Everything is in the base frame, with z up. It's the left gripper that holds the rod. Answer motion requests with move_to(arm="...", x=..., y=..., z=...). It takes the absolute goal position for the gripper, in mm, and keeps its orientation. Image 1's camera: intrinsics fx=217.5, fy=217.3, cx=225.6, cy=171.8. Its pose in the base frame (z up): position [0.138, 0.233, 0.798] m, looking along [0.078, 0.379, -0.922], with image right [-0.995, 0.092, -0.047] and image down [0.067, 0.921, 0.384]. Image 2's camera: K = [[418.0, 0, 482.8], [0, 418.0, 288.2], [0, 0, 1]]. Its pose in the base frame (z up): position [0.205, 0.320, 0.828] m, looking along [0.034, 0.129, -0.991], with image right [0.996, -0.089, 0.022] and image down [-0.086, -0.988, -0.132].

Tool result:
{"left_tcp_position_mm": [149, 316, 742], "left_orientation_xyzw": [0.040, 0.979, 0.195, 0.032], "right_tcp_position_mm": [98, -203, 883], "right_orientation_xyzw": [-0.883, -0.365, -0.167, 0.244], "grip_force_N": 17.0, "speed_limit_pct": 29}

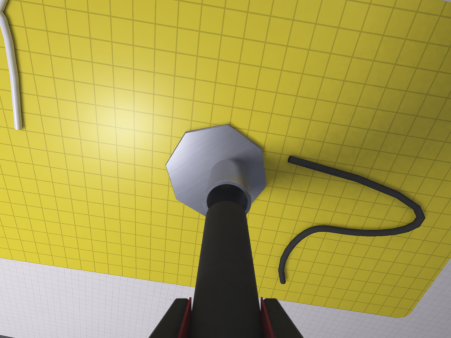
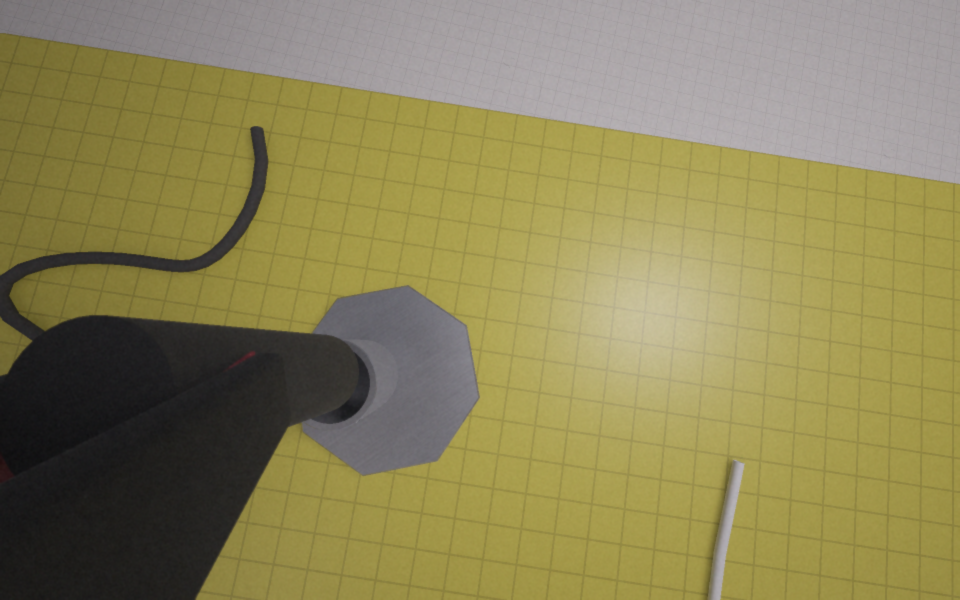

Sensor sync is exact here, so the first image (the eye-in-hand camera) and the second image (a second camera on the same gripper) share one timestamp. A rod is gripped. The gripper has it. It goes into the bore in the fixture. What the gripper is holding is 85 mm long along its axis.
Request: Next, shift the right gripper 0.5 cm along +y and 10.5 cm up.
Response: move_to(arm="right", x=98, y=-198, z=988)
